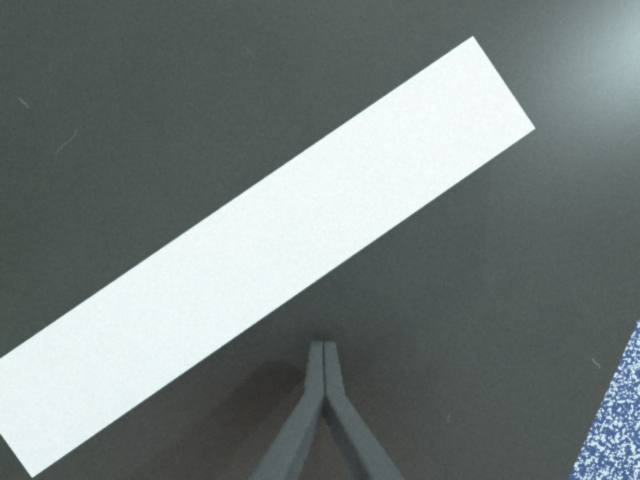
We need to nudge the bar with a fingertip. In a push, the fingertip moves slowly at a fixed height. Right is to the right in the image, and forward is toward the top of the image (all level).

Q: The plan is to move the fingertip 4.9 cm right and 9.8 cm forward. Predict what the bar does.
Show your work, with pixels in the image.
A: The push goes from [322, 353] to [448, 100].
In the image, it goes mostly up.
The center of mass is at [261, 251].
The push's line passes right of the center of mass.
Pushing up, right of the center of mass, turns it counterclockwise.
Answer: It slides, and turns counterclockwise by about 15° (seen from above).
